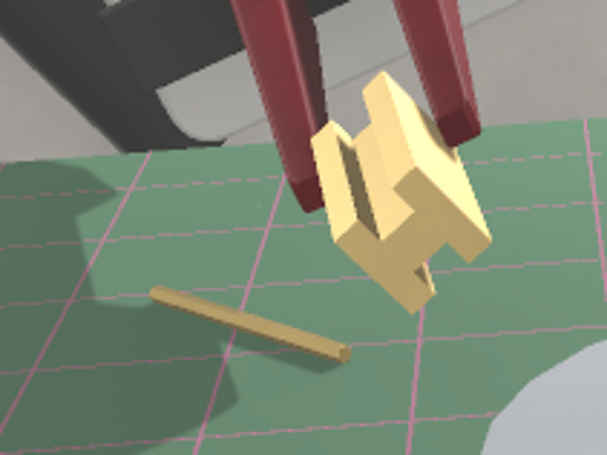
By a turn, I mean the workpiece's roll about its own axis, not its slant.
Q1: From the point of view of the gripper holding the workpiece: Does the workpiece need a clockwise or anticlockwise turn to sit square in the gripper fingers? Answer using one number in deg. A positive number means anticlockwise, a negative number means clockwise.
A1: 19
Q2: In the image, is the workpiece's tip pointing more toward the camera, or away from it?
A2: toward
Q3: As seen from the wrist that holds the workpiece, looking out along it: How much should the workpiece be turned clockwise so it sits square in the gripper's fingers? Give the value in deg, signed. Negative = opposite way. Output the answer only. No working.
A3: -19
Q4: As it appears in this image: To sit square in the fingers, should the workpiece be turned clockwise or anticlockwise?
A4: clockwise
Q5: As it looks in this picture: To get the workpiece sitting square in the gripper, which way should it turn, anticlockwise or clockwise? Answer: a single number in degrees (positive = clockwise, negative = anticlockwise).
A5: 19
